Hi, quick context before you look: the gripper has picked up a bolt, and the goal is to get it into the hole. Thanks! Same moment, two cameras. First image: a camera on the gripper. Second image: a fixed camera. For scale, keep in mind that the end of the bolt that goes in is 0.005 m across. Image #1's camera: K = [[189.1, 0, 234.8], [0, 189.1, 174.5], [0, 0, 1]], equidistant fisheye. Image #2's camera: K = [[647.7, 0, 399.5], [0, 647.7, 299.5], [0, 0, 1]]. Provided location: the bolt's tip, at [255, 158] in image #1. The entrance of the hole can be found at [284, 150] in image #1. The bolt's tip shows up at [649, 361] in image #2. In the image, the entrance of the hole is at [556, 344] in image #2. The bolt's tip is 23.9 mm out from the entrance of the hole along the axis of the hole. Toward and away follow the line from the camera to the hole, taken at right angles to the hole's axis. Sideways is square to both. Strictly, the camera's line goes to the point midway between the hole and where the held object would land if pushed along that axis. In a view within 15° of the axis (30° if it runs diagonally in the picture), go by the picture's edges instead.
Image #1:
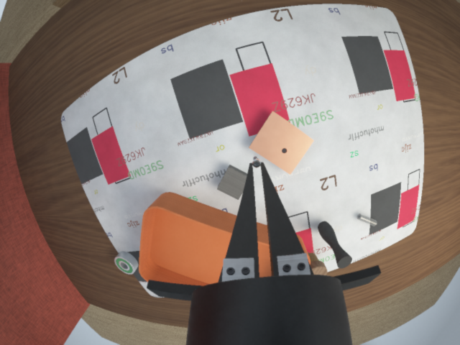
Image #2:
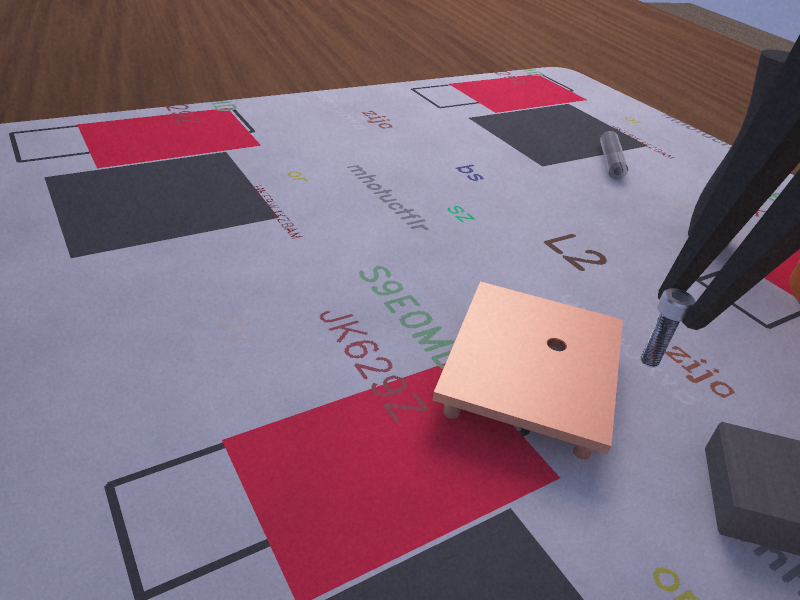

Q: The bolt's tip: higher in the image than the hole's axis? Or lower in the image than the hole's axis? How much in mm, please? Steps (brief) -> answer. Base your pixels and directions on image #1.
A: Tip at [255, 158], hole at [284, 150]
Gap along the axis ≈ 23.9 mm
Pushed straight in, it lands at [254, 153]
Its miss has a component of 3.7 px toward the bottom of the picture
Scale that way ≈ 0.85 px/mm
Offset = 3.7 / 0.85 = 4.4 mm
=> 4.4 mm lower
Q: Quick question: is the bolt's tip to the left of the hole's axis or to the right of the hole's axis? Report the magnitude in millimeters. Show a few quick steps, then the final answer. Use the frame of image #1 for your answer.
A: Tip at [255, 158], hole at [284, 150]
Gap along the axis ≈ 23.9 mm
Pushed straight in, it lands at [254, 153]
Its miss has a component of 29.6 px to the left
Scale that way ≈ 0.86 px/mm
Offset = 29.6 / 0.86 = 34.4 mm
=> 34.4 mm left
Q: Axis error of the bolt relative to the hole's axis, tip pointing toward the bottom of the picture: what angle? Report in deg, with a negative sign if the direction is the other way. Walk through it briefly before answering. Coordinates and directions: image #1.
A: Tip at [255, 158]
20 mm back along its center line: [256, 163]
If it were straight, that would be at [256, 163]
The difference has a component of 0.5 px toward the bottom of the picture
At about 1.05 px/mm, that's 0.5 / 1.05 = 0.5 mm
Its tail end leans asin(0.5 / 20) = 1° that way, so its tip points toward the top of the picture
=> -1
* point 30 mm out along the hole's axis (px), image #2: [581, 266]
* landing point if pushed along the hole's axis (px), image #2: [621, 424]
